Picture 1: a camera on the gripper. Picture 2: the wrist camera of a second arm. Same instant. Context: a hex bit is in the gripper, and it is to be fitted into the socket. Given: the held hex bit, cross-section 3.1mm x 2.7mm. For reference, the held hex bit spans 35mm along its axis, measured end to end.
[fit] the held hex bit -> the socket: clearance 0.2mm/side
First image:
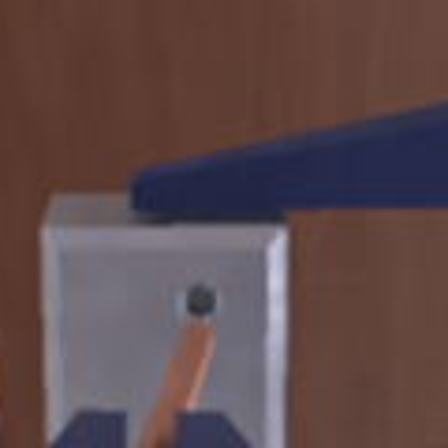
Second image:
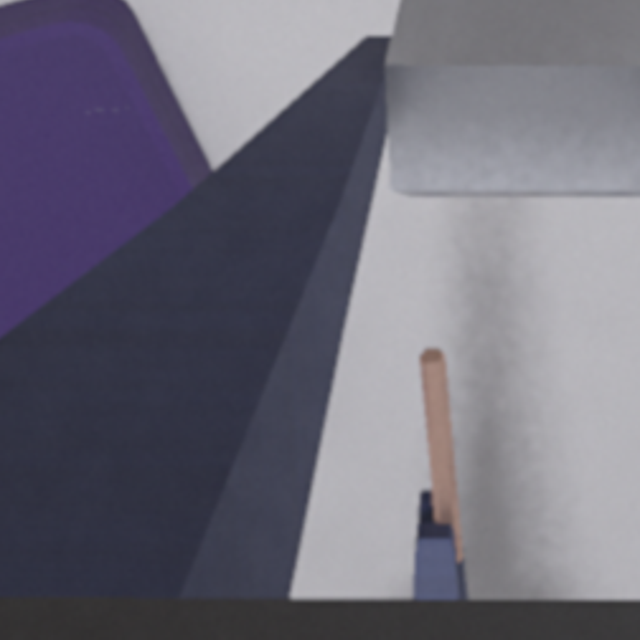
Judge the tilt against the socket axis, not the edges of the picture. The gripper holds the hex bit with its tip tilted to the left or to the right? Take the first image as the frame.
The tip is tilted to the right.
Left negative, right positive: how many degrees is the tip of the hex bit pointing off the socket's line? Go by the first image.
6°
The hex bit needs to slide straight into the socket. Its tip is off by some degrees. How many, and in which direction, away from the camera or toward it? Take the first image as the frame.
2 degrees, toward the camera.
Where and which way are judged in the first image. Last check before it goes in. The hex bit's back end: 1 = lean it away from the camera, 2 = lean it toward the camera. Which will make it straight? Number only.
2
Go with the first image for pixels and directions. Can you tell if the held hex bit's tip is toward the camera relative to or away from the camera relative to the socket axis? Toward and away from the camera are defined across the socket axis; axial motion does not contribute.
toward
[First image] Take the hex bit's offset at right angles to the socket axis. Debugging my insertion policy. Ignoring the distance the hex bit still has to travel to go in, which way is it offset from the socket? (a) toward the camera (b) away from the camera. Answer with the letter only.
a
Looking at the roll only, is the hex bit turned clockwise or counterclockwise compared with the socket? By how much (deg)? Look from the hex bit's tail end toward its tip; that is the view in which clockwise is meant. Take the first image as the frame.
Unclear from this view: probably between 23 degrees clockwise and 5 degrees counterclockwise. I'd look again from closer, or from another side.
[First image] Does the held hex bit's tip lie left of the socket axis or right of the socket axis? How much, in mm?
left, 0.2 mm
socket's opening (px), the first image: (200, 303)
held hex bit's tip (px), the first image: (198, 335)
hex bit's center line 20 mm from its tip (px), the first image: (168, 419)
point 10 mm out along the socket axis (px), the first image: (199, 332)
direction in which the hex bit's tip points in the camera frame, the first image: [0.15, -0.31, 0.94]
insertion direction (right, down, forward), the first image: [0.04, -0.28, 0.96]
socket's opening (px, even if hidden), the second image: (466, 165)
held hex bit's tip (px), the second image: (432, 354)
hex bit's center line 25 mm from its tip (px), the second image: (446, 505)
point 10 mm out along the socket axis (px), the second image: (468, 244)
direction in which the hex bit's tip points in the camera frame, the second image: [-0.04, -0.87, -0.50]
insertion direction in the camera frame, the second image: [0.00, -0.91, -0.41]
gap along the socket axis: 25.0 mm
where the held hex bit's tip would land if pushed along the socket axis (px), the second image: (426, 165)
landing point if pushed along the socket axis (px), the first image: (199, 260)
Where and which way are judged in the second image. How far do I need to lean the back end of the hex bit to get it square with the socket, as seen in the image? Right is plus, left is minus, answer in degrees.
-2°
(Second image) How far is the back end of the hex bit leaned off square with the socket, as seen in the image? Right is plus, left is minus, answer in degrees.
2°
